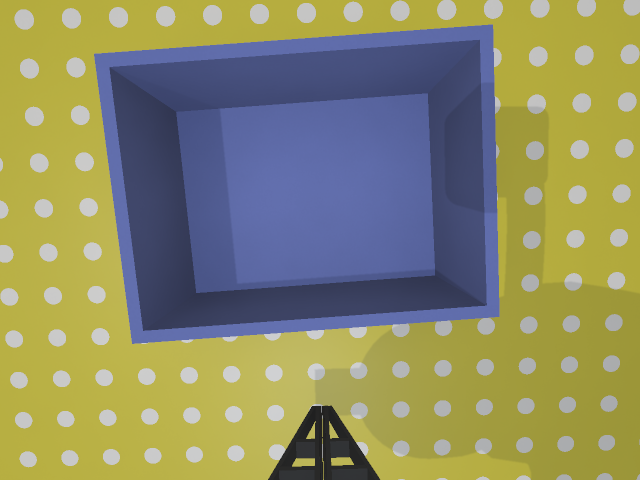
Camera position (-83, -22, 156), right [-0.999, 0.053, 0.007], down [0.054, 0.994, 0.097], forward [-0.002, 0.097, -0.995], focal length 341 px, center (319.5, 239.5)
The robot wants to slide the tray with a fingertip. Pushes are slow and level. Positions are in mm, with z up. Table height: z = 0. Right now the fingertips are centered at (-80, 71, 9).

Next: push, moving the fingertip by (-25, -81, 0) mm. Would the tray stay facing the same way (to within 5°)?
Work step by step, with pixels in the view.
The push goes from (321, 412) to (368, 233).
In the view, it goes mostly up.
The center of mass is at (307, 194).
The push's line passes right of the center of mass.
Pushing up, right of the center of mass, turns it counterclockwise.
Answer: No.

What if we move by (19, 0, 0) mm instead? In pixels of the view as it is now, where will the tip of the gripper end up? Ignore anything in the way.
(279, 415)

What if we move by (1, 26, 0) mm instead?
(321, 466)
